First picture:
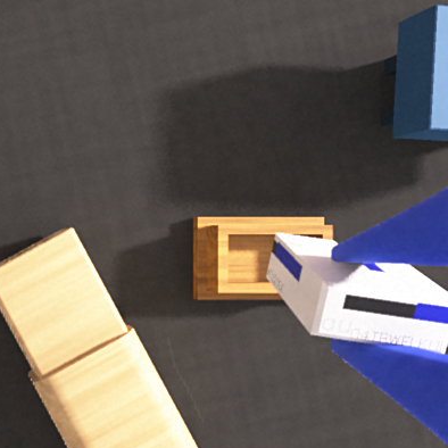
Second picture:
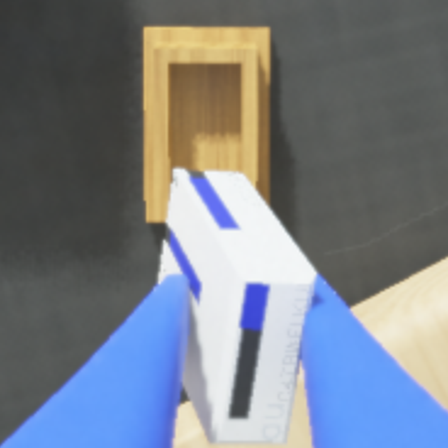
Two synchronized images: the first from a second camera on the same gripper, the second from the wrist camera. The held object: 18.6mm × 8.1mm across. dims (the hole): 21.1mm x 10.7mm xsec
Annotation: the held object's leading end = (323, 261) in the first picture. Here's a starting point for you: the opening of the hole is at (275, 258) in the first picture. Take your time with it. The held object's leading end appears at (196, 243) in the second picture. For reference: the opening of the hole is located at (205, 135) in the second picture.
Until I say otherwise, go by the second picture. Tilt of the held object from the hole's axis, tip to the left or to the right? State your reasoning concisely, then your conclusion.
Tip at (196, 243)
30 mm back along its center line: (260, 356)
If it were straight, that would be at (185, 316)
The difference has a component of 73.9 px to the right
At about 10.26 px/mm, that's 73.9 / 10.26 = 7.2 mm
Its back end leans asin(7.2 / 30) = 14° that way, so its tip points to the left
So: Left
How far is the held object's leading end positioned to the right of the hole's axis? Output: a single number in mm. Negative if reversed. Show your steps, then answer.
Tip at (196, 243), hole at (205, 135)
Gap along the axis ≈ 38.9 mm
Pushed straight in, it lands at (205, 181)
Its miss has a component of 0.6 px to the left
Scale that way ≈ 6.88 px/mm
Offset = 0.6 / 6.88 = 0.1 mm
So: -0.1
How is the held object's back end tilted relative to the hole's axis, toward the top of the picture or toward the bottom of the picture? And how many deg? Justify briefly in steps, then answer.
Tip at (196, 243)
30 mm back along its center line: (260, 356)
If it were straight, that would be at (185, 316)
The difference has a component of 44.3 px toward the bottom of the picture
At about 9.9 px/mm, that's 44.3 / 9.9 = 4.5 mm
Its back end leans asin(4.5 / 30) = 9° that way, so its tip points toward the top of the picture
So: 9° down
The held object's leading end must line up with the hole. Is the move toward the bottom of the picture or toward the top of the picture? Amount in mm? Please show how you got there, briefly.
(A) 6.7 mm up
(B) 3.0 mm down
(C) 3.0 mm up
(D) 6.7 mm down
Tip at (196, 243), hole at (205, 135)
Gap along the axis ≈ 38.9 mm
Pushed straight in, it lands at (205, 181)
Its miss has a component of 45.3 px toward the bottom of the picture
Scale that way ≈ 6.81 px/mm
Offset = 45.3 / 6.81 = 6.7 mm
So: A
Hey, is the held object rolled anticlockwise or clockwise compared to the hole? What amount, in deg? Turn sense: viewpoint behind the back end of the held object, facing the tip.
7° clockwise
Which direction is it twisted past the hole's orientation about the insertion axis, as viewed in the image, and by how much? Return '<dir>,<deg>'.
clockwise,7
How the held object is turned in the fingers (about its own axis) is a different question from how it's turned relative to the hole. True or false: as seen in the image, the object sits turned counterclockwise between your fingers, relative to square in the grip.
False
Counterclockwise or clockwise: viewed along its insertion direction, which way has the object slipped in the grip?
It has slipped clockwise in the grip.
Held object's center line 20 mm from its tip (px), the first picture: (359, 295)
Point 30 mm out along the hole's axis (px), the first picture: (338, 261)
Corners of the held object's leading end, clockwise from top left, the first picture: (278, 236), (377, 250), (369, 286), (270, 272)
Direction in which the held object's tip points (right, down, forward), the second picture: [-0.26, -0.33, 0.91]
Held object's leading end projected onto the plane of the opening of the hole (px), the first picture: (245, 258)
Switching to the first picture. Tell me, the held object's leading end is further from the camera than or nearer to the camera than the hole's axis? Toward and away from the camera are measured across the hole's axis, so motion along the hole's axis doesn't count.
Nearer
